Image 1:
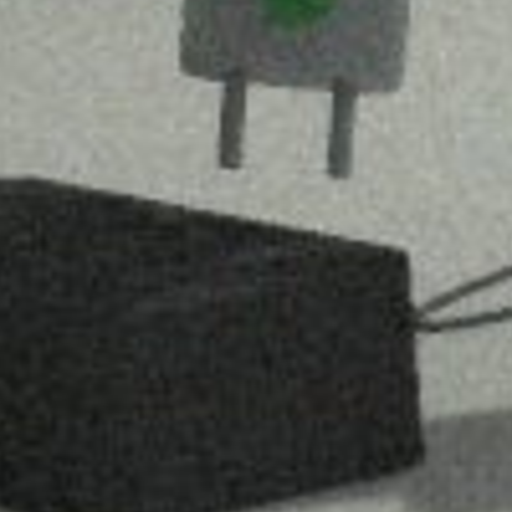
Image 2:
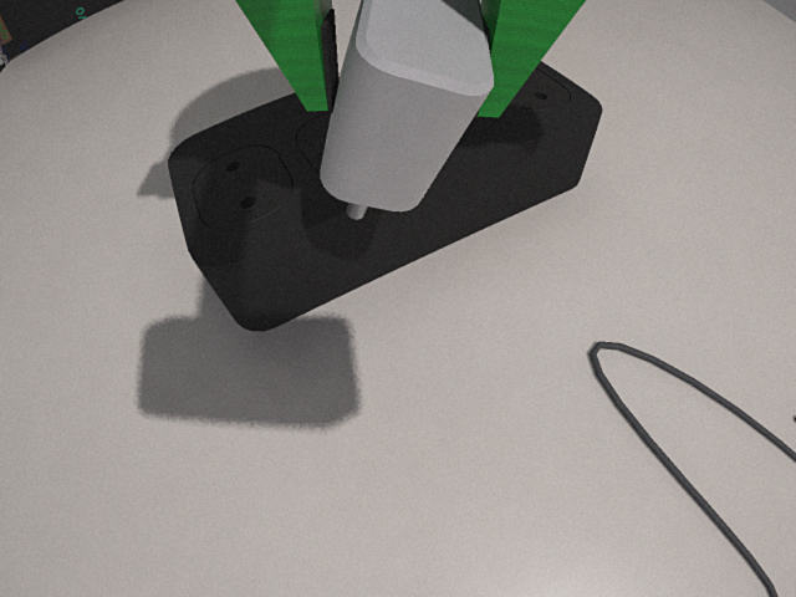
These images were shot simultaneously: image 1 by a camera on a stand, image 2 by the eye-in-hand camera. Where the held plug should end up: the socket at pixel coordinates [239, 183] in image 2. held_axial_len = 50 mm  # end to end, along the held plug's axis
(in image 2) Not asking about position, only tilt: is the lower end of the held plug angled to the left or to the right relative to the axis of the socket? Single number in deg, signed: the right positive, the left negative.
-15
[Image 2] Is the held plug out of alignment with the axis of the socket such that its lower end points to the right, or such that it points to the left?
left
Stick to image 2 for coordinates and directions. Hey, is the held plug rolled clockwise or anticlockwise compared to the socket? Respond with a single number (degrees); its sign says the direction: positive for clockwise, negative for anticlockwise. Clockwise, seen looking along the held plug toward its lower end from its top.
30
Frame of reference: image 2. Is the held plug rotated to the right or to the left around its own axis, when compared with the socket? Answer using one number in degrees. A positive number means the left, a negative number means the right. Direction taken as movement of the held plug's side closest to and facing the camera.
30
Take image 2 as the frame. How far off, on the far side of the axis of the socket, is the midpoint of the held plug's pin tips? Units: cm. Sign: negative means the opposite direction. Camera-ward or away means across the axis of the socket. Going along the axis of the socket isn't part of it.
-2.46
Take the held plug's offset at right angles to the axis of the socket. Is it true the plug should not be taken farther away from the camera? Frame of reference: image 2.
No
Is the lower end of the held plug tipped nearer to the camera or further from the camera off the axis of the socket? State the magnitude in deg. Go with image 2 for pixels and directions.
further, 17°
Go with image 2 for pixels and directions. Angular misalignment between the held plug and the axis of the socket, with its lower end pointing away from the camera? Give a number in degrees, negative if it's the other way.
17
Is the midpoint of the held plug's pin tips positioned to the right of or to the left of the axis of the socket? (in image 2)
right
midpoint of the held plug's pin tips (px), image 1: (283, 173)
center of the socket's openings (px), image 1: (226, 269)
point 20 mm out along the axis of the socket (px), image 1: (215, 148)
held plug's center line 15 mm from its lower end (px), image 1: (290, 87)
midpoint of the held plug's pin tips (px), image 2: (358, 180)
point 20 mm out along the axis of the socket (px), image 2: (218, 130)
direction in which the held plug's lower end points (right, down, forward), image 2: [-0.28, 0.33, 0.90]
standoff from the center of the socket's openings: 0.91 cm
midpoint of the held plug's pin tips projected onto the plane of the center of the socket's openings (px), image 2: (362, 206)
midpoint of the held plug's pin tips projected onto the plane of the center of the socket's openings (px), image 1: (288, 225)
